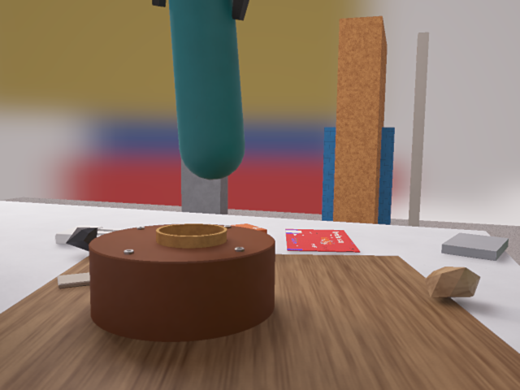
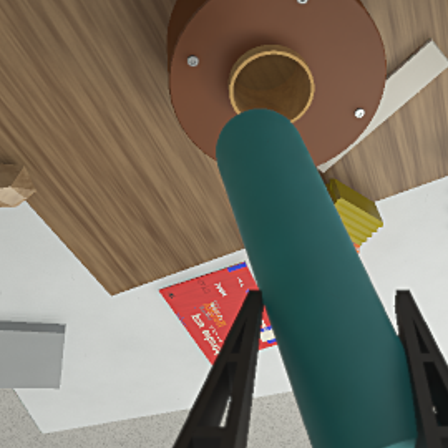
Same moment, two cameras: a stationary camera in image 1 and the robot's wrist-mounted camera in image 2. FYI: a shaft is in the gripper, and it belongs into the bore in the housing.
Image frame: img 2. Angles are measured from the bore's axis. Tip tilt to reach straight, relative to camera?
7° away from the camera.
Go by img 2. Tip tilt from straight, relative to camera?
7° toward the camera.
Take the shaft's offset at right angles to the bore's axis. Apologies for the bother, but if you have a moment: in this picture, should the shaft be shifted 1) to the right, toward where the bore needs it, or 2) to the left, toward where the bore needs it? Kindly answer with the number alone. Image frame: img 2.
1
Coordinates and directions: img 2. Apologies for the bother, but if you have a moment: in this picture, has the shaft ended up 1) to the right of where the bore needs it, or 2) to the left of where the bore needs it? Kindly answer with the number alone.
2
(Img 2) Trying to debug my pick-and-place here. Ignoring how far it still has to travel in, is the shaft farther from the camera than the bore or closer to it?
Closer
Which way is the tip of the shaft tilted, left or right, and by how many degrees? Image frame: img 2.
Left, 6 degrees
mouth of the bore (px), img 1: (191, 229)
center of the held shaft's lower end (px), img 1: (214, 179)
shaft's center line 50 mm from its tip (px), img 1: (206, 72)
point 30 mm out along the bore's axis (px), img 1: (191, 166)
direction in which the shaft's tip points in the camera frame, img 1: [0.08, 1.00, -0.03]
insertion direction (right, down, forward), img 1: [-0.01, 0.99, 0.11]
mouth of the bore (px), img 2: (272, 91)
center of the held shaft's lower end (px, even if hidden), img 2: (249, 127)
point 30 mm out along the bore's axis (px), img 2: (284, 133)
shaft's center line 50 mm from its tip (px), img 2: (290, 226)
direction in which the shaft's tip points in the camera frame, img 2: [-0.33, -0.74, 0.59]
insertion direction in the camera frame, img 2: [-0.21, -0.69, 0.69]
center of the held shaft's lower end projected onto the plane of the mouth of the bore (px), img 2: (242, 93)
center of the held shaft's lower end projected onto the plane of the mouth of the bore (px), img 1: (214, 231)
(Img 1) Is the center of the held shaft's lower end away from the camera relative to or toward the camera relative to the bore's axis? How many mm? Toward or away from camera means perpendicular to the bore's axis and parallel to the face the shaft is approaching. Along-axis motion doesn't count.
toward, 5.2 mm
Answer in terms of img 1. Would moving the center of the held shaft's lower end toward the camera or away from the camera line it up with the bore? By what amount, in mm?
away, 5.2 mm
